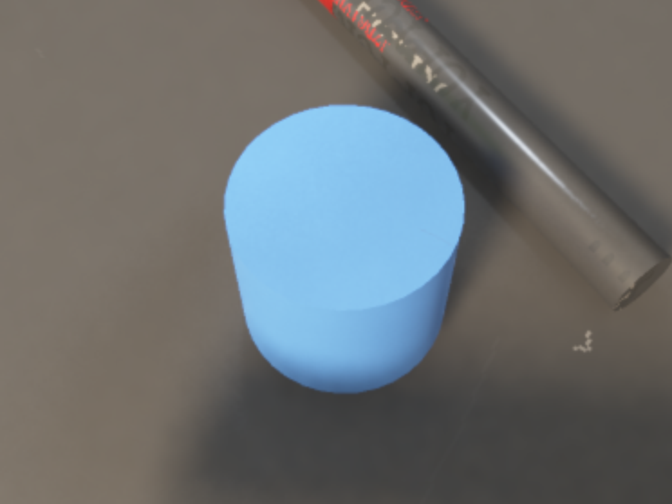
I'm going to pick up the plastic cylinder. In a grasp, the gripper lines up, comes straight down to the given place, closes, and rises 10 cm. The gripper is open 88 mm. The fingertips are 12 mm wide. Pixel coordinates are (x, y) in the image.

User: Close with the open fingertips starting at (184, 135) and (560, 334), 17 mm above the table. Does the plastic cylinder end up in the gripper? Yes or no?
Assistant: Yes
